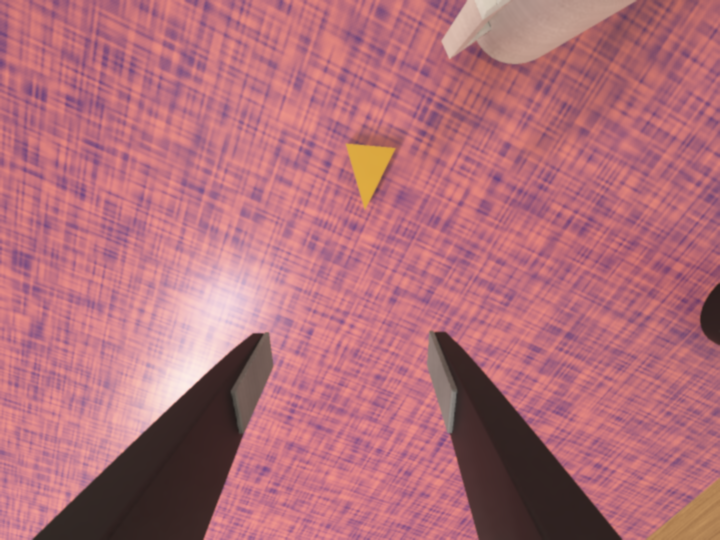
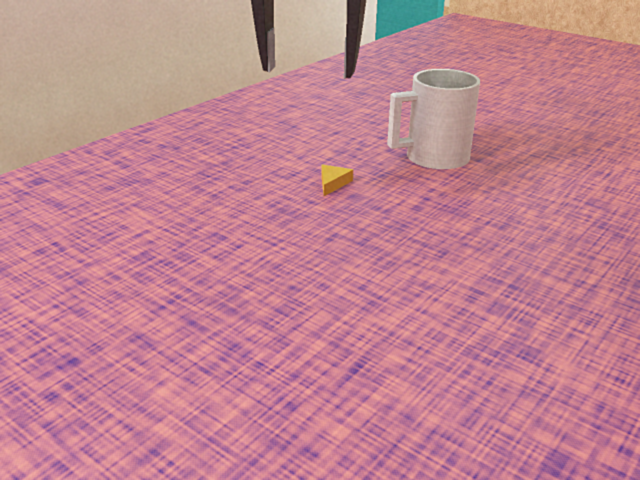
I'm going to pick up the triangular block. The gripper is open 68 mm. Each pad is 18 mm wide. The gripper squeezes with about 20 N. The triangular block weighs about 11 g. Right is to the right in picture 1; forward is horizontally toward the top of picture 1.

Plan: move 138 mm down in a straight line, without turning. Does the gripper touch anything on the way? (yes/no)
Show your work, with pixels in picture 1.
Path of the gripper's tip: [349, 348] to [356, 255]
Height above the table: 145 mm to 7 mm
Nothing is in the way.
Answer: no
